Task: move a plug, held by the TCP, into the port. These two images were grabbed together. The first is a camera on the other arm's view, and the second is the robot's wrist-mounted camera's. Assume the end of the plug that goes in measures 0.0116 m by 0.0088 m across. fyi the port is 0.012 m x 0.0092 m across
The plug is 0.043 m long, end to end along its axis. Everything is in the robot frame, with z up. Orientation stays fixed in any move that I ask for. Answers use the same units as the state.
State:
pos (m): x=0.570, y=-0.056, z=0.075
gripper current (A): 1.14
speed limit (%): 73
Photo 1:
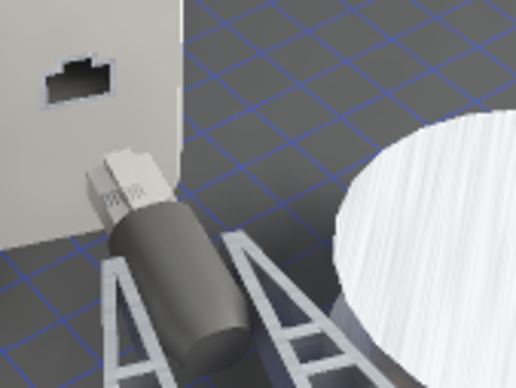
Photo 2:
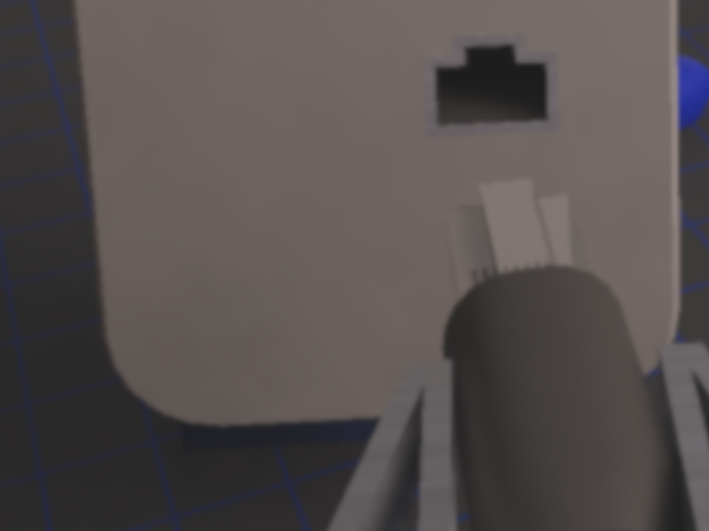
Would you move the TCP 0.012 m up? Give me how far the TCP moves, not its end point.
x=0.000, y=0.000, z=0.012
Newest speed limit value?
73%
